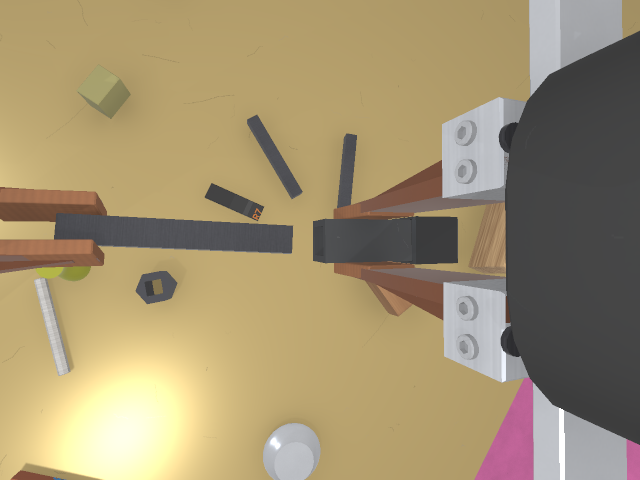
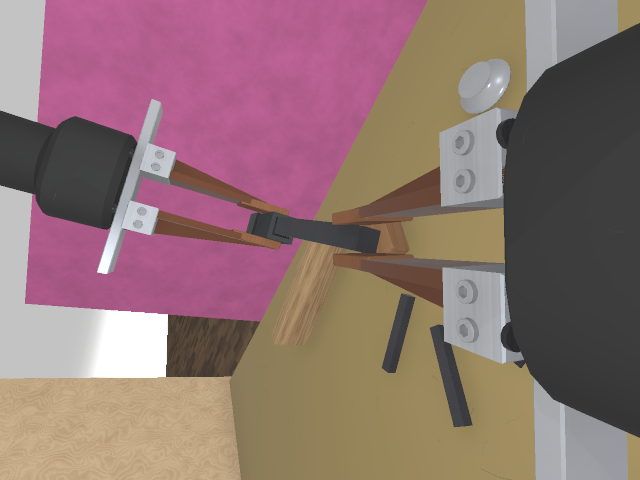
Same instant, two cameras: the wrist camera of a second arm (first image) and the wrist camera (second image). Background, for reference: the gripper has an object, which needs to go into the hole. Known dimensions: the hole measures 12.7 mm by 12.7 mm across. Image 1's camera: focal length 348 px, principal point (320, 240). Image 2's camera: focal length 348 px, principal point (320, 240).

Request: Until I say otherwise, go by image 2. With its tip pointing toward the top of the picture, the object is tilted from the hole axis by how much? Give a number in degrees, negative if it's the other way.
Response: 6
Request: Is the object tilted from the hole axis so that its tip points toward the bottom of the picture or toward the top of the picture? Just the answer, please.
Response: Up
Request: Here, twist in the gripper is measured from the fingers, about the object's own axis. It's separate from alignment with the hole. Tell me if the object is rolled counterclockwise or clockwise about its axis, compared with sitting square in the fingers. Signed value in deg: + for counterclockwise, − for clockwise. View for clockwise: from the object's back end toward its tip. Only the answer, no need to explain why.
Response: -12
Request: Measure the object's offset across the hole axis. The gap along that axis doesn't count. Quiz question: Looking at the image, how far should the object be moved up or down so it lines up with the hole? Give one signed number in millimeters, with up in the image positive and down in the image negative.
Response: -0.8 mm
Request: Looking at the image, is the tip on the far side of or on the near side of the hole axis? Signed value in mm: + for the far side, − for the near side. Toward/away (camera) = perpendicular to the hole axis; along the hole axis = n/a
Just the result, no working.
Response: -3.4
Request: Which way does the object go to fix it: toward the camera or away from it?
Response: Away from the camera, 3.4 mm.
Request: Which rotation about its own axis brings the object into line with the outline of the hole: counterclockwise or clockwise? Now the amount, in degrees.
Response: Clockwise, 4°
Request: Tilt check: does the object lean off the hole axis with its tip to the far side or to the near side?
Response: Near side
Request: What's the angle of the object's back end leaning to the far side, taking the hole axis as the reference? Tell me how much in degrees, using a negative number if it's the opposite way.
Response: 7
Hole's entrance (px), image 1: (318, 241)
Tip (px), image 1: (291, 240)
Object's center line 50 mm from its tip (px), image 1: (165, 234)
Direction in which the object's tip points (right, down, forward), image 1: [0.99, 0.05, 0.15]
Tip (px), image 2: (283, 226)
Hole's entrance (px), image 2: (282, 228)
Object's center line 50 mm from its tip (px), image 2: (324, 233)
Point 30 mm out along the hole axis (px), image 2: (298, 227)
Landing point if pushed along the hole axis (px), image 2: (278, 227)
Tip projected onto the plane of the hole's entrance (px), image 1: (321, 240)
